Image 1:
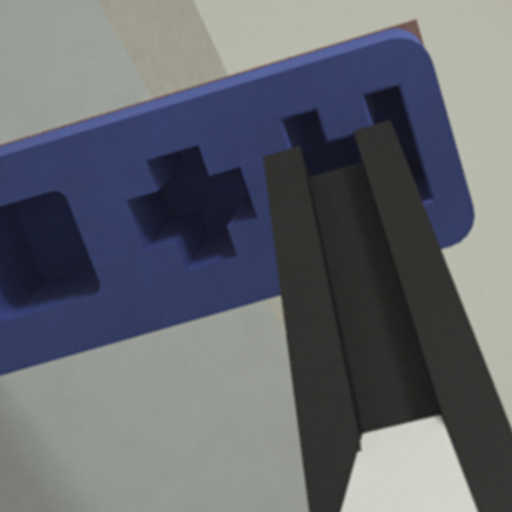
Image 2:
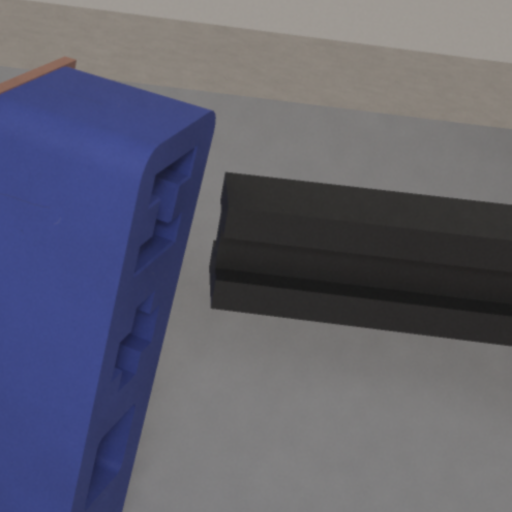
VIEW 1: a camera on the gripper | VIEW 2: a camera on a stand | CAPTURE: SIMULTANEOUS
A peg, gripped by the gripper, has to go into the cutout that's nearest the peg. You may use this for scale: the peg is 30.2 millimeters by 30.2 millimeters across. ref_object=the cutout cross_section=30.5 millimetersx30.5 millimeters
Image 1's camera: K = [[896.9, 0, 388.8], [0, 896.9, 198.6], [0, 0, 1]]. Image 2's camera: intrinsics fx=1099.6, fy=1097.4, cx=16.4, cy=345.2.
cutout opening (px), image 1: (357, 160)
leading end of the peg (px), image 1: (342, 191)
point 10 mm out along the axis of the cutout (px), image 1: (356, 168)
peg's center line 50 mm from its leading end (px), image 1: (378, 328)
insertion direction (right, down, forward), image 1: [-0.01, -0.23, 0.97]
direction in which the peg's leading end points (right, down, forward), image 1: [-0.18, -0.53, 0.83]
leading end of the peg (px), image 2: (218, 238)
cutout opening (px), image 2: (165, 211)
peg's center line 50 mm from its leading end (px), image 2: (396, 260)
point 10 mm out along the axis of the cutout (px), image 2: (198, 222)
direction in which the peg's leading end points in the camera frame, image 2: [-0.99, -0.13, 0.09]
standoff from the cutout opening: 16 mm
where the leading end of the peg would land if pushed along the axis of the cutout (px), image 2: (167, 221)
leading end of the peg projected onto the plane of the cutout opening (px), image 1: (345, 177)
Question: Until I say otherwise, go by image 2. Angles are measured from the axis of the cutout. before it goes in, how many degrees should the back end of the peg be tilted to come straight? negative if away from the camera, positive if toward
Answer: +18.0°
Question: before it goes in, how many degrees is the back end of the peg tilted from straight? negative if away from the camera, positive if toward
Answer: -18.0°
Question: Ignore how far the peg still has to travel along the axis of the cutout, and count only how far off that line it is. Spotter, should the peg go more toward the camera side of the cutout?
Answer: Yes
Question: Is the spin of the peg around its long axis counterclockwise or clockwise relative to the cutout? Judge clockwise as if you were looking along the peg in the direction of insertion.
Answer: clockwise
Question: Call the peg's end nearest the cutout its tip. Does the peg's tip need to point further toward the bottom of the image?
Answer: No
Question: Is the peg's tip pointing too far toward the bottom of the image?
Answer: Yes
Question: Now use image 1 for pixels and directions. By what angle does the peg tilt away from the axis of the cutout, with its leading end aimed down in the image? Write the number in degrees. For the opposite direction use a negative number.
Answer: -19.1
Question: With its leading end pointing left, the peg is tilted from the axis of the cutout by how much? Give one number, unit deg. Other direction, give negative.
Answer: 9.8
